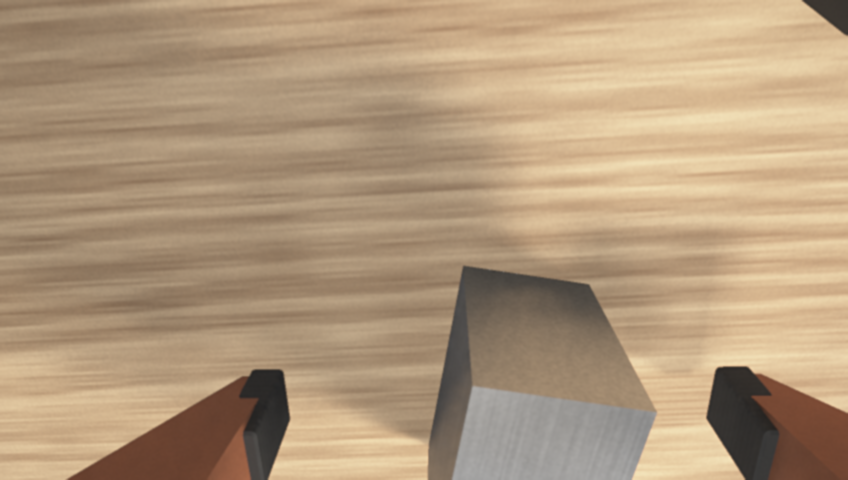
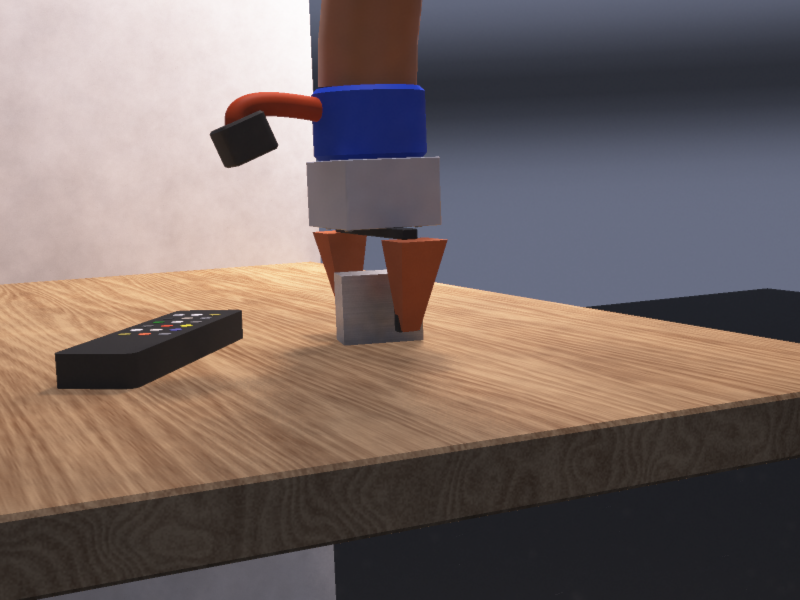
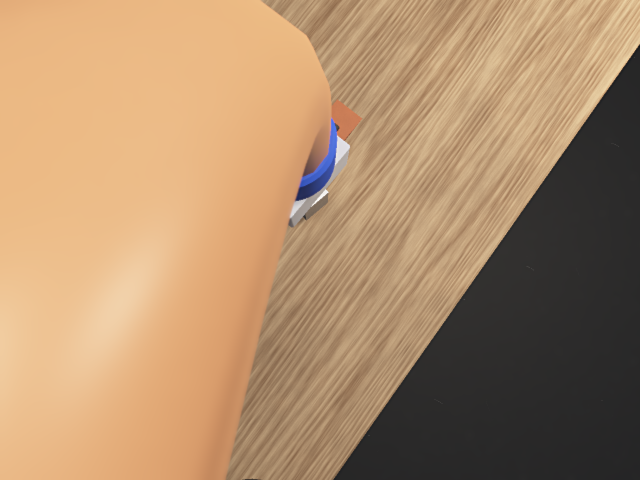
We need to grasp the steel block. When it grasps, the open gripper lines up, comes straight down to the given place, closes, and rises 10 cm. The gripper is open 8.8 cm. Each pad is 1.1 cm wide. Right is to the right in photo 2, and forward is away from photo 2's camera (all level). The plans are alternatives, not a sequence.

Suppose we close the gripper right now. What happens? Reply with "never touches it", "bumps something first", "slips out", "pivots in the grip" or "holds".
holds

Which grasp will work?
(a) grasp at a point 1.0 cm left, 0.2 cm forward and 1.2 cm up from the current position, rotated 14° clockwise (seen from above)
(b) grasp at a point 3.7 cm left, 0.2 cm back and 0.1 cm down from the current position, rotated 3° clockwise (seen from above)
(a)

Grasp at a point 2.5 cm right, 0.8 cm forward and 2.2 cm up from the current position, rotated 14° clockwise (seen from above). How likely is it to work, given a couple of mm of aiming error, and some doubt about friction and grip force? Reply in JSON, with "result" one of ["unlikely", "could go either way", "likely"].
{"result": "likely"}

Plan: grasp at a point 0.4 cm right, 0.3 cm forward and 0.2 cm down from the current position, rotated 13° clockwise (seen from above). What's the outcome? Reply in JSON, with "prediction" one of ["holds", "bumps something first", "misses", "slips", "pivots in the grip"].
{"prediction": "holds"}

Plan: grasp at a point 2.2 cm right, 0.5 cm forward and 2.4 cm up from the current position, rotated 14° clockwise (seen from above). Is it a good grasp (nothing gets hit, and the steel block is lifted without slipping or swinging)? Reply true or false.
true

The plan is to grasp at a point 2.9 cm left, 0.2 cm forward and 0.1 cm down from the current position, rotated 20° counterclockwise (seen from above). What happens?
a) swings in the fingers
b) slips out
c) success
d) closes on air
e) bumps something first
b
